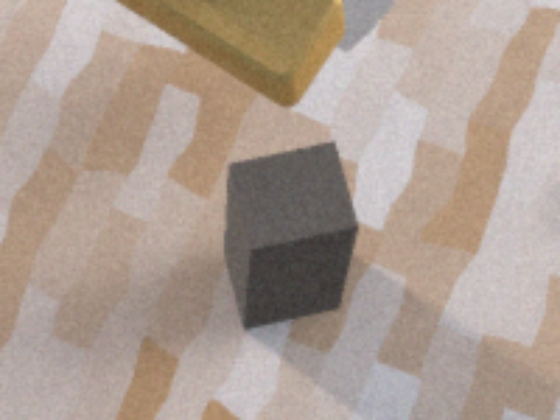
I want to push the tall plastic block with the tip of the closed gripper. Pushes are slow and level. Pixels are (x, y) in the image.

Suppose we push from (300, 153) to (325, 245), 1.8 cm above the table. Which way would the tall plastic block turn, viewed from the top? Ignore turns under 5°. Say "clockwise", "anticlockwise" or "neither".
clockwise
